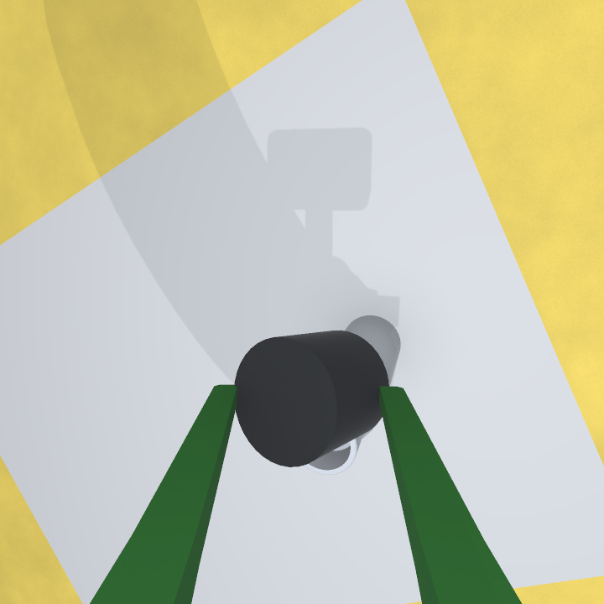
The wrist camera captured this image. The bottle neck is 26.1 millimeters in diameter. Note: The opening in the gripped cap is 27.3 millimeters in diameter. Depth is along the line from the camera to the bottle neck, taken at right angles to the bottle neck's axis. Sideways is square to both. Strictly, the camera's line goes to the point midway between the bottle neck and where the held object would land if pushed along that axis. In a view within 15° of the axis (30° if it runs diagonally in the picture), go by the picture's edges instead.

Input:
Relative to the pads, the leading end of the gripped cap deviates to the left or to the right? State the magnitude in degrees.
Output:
33.8° right
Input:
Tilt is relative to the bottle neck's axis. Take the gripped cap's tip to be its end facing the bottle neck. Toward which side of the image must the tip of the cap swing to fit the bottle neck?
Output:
Left
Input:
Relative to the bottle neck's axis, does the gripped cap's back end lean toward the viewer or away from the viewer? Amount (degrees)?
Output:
3.2° toward
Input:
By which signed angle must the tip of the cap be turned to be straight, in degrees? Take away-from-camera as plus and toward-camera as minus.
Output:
-3.2°
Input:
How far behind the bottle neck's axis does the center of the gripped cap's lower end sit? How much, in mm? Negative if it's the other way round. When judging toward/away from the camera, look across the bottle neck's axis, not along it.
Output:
-40
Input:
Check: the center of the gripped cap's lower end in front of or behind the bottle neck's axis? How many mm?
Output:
40 mm in front
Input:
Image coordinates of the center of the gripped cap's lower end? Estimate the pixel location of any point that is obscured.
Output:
(340, 383)
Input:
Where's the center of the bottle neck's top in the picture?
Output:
(322, 444)
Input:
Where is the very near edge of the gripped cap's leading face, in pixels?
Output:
(363, 338)
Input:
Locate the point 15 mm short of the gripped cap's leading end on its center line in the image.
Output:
(311, 392)
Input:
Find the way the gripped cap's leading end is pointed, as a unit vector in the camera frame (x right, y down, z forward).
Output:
[0.57, -0.01, 0.82]
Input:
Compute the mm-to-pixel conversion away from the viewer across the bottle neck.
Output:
2.3
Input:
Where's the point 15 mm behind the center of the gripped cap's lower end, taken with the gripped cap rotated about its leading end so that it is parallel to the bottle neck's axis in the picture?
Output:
(327, 406)
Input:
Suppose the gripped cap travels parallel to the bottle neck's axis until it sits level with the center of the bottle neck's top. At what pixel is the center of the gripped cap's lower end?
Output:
(357, 351)
